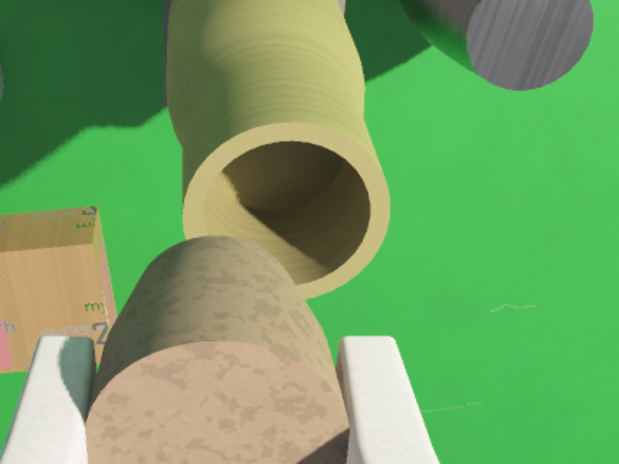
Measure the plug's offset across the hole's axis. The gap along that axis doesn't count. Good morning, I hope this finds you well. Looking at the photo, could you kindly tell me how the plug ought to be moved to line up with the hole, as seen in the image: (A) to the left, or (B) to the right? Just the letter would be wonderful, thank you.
B
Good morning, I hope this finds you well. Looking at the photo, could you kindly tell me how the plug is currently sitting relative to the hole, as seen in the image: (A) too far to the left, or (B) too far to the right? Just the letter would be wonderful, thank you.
A
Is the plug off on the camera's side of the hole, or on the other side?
the camera's side
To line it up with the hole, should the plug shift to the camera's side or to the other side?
the other side
